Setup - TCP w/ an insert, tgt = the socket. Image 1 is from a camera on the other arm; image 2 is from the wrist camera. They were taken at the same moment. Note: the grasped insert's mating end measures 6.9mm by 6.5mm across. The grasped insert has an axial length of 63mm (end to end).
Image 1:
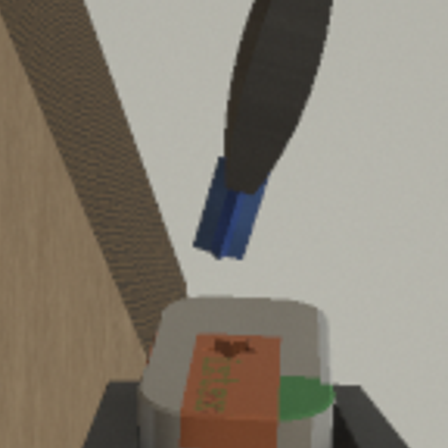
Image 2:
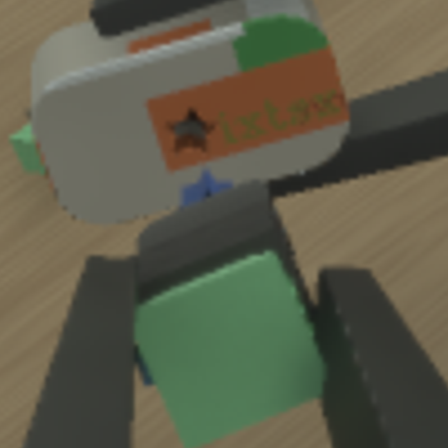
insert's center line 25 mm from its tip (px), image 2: [215, 244]
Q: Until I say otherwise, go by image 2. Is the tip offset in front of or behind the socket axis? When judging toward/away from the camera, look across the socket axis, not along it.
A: behind
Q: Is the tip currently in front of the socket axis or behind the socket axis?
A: behind
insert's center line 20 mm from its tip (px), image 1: [262, 102]
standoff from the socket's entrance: 13.5 mm
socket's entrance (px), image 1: [230, 347]
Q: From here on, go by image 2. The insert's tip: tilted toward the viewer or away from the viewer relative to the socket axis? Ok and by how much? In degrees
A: 15° away
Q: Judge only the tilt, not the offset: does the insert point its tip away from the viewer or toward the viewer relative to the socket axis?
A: away
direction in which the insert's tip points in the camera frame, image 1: [-0.28, 0.88, 0.39]
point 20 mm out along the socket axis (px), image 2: [204, 205]
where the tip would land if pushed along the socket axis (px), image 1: [214, 348]
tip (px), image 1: [217, 250]
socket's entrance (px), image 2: [191, 133]
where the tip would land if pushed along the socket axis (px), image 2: [198, 145]
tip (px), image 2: [207, 192]
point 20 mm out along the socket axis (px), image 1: [234, 201]
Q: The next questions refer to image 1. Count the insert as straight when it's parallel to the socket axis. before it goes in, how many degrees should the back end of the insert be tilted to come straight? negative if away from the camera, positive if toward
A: -2°
